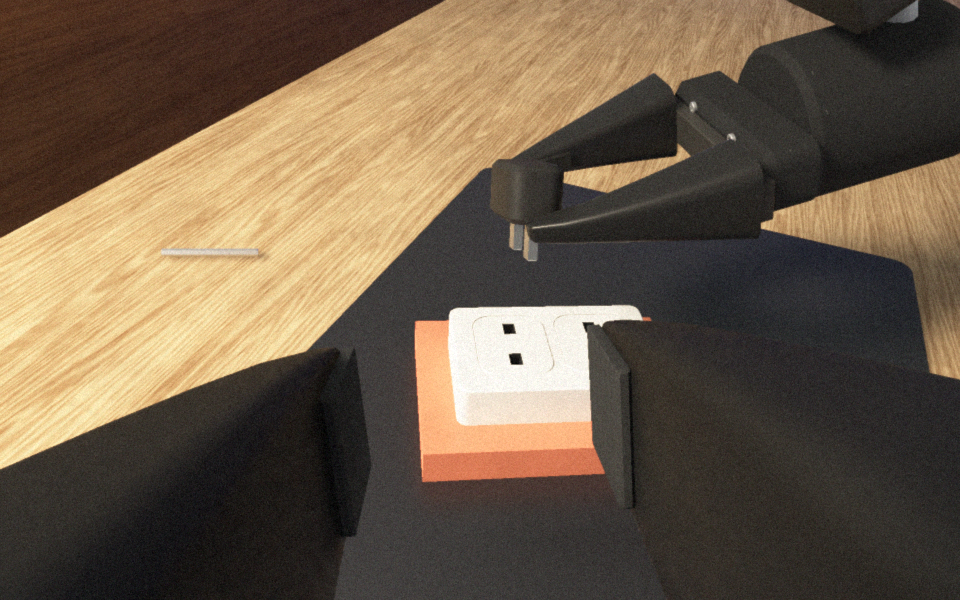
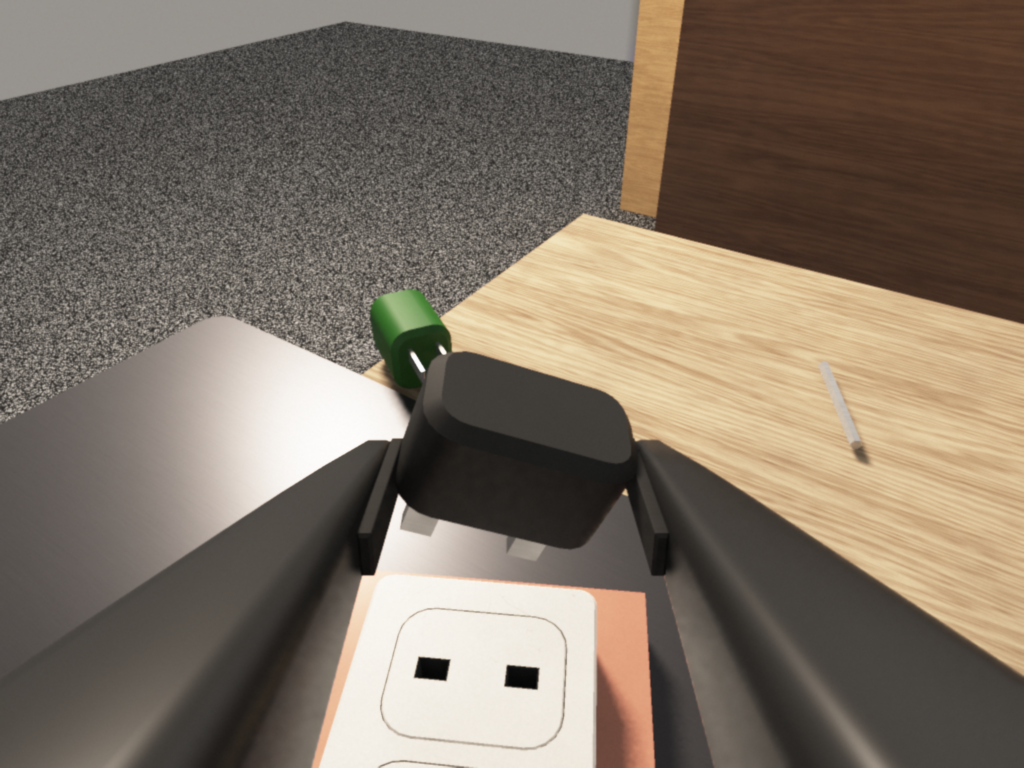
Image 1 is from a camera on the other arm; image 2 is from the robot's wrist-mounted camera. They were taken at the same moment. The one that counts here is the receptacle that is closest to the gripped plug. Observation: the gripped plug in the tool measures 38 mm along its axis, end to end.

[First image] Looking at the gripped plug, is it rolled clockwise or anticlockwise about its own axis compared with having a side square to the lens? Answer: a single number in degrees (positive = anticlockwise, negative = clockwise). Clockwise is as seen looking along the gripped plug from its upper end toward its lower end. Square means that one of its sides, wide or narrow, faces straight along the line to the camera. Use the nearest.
17

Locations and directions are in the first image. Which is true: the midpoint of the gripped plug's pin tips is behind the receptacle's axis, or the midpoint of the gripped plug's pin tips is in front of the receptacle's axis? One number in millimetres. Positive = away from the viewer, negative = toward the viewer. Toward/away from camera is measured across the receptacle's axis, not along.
0

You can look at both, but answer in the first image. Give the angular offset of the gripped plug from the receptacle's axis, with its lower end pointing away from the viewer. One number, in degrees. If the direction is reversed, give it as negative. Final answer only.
-20

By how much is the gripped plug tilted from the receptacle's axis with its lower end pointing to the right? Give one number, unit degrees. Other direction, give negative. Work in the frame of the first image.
4

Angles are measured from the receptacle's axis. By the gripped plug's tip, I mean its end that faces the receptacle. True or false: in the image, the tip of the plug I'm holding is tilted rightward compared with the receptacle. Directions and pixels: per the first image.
True

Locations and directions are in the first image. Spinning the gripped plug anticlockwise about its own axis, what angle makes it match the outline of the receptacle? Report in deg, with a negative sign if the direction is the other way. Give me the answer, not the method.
-6
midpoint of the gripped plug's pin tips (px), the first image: [522, 254]
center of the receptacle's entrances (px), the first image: [512, 343]
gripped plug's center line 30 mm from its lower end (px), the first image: [526, 182]
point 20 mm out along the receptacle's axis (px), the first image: [516, 308]
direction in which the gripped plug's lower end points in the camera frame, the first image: [-0.03, 0.96, 0.28]
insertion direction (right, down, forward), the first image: [-0.06, 0.80, 0.59]
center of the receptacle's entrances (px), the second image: [476, 672]
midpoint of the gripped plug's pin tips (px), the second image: [468, 539]
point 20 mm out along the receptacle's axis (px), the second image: [474, 624]
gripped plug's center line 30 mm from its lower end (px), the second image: [521, 438]
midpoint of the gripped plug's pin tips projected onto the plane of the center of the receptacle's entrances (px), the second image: [476, 672]
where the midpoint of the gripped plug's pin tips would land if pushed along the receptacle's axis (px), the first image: [512, 343]

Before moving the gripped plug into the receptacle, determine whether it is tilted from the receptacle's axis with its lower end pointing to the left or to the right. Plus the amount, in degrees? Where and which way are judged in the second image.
left, 20°
